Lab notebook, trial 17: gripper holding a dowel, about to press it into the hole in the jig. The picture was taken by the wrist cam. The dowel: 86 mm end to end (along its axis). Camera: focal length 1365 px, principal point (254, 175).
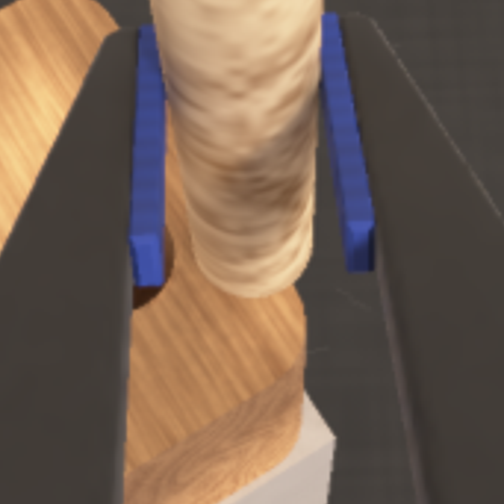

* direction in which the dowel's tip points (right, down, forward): [0.02, 0.41, 0.91]
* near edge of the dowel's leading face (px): (261, 287)
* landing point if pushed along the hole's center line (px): (253, 249)
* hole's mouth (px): (112, 253)
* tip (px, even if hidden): (252, 246)
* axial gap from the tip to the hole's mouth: 1.0 mm
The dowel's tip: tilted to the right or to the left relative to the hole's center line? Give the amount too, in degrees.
0 deg
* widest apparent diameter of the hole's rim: 124 px
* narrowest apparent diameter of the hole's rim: 114 px
